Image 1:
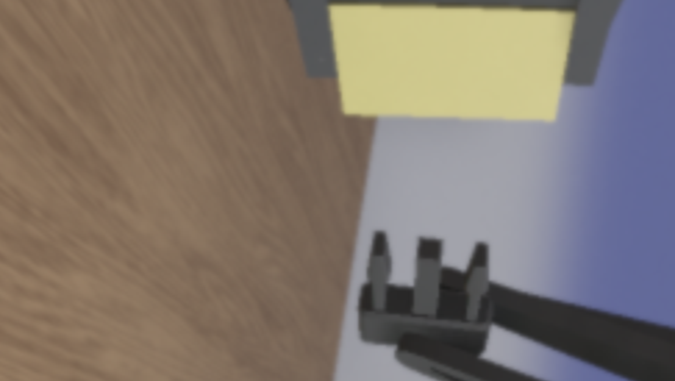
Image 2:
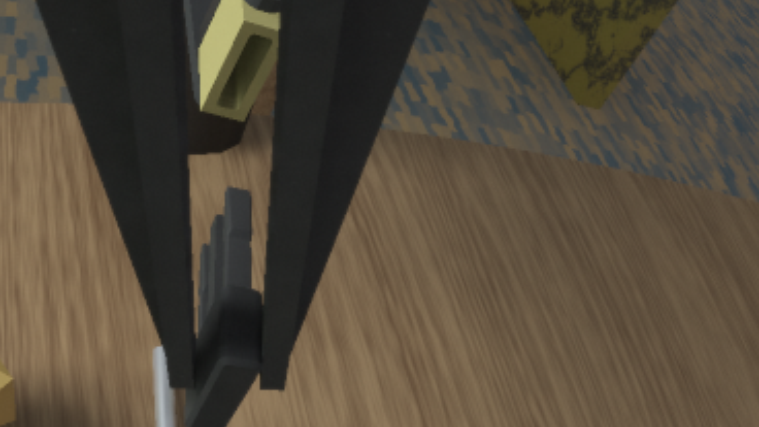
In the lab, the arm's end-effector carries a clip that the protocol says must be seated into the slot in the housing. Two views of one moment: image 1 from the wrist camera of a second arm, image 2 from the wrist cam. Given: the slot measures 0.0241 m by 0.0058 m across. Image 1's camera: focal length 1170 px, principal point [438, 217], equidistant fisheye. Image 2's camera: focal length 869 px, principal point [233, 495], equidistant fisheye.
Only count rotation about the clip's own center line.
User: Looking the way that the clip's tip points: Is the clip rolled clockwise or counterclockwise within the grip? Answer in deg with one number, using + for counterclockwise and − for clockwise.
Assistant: -16
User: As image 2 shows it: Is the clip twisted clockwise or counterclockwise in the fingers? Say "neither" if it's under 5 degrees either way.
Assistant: Clockwise
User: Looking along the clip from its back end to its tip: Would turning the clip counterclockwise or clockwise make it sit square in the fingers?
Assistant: Counterclockwise
